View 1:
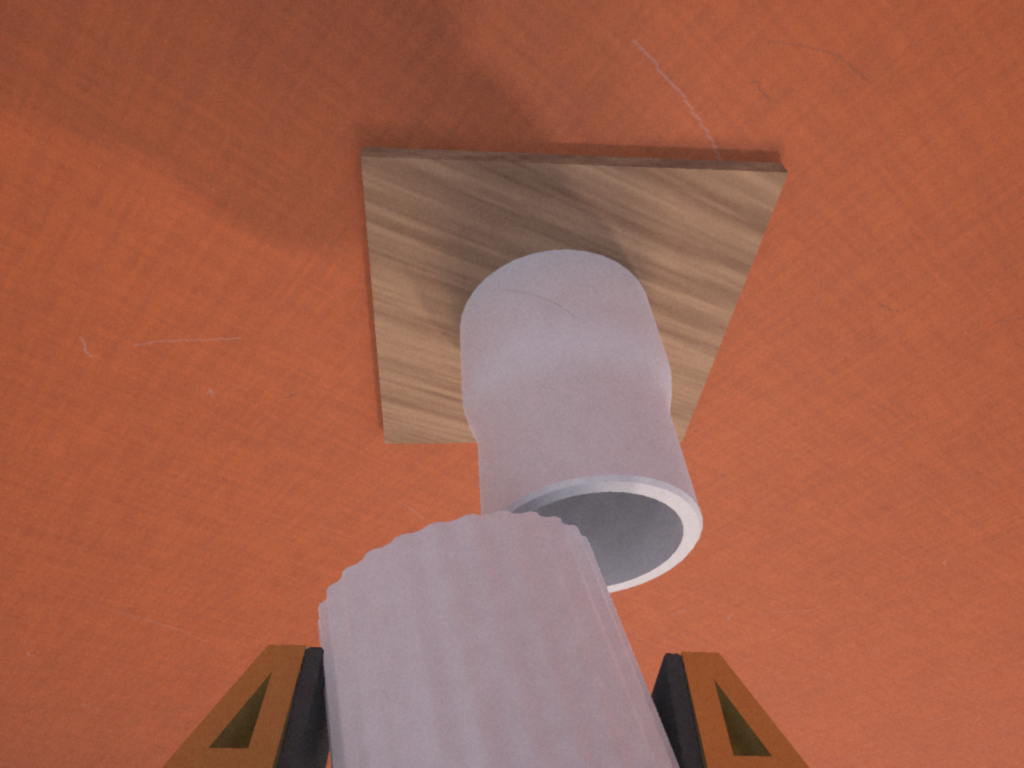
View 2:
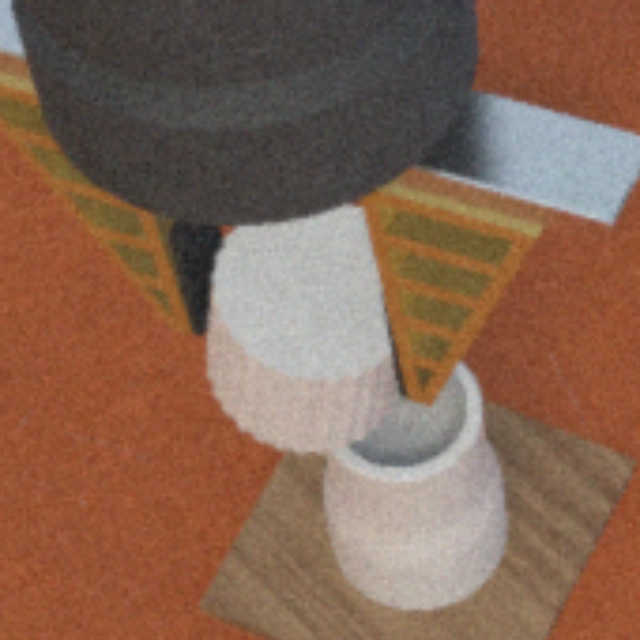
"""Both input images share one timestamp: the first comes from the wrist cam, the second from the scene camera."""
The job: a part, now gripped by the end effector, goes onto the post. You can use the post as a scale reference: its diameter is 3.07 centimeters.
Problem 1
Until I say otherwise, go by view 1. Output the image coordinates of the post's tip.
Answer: [593, 545]
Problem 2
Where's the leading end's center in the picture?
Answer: [460, 593]
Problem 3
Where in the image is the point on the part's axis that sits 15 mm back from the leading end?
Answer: [488, 708]
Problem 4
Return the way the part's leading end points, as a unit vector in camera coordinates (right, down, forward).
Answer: [-0.27, -0.70, 0.66]
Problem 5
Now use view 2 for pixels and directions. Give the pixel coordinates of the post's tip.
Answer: [400, 408]
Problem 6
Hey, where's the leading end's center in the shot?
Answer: [304, 363]
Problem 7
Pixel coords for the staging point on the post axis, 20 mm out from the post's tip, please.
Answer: [391, 348]
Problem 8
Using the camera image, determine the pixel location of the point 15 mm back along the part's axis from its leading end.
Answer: [310, 324]
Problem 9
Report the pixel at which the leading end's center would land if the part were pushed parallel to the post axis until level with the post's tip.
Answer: [308, 380]
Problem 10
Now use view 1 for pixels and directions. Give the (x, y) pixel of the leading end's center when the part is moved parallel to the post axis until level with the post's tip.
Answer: [459, 554]
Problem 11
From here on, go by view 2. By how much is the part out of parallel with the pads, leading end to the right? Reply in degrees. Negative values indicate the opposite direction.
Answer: -16
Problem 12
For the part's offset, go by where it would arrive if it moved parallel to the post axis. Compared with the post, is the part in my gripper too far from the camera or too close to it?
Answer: It's too far from the camera.
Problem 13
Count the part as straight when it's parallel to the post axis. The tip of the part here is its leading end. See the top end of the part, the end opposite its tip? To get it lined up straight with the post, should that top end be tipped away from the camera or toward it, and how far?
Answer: Away from the camera, 7 degrees.
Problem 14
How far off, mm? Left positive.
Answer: 16 mm
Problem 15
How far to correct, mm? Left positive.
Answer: -16 mm
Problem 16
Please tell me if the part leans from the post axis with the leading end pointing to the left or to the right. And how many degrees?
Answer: 9 deg left
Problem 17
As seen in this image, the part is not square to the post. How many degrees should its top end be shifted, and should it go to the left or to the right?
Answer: 9 degrees, to the left
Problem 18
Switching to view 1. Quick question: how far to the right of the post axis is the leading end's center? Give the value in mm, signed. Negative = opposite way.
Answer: -18
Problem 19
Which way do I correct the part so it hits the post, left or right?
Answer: right
